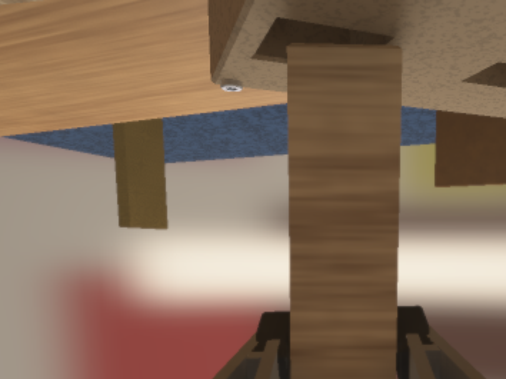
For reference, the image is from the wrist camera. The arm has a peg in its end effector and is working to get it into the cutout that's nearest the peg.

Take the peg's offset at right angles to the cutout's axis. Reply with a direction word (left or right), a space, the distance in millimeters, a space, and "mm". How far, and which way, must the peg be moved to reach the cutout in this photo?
left 7 mm
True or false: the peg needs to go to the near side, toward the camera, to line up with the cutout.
False
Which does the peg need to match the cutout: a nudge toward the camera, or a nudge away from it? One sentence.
It needs a nudge away from the camera.
